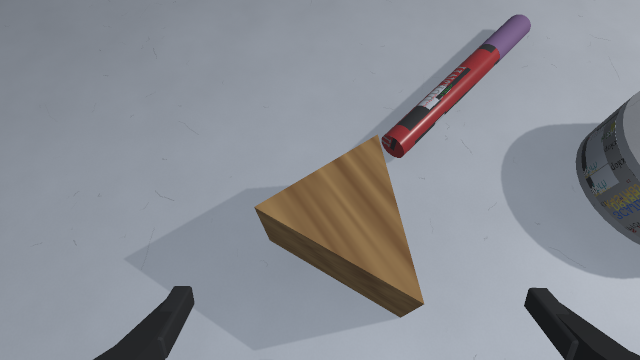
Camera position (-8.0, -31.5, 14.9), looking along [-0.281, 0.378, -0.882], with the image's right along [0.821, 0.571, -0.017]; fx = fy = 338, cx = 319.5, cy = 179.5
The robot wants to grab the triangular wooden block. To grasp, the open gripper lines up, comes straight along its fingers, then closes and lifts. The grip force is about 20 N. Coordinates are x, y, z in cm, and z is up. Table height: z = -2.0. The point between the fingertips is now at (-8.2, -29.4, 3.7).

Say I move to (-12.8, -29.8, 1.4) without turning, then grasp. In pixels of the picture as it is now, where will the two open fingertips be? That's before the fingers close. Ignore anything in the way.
(127, 245) and (380, 245)

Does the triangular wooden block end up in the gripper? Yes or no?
No
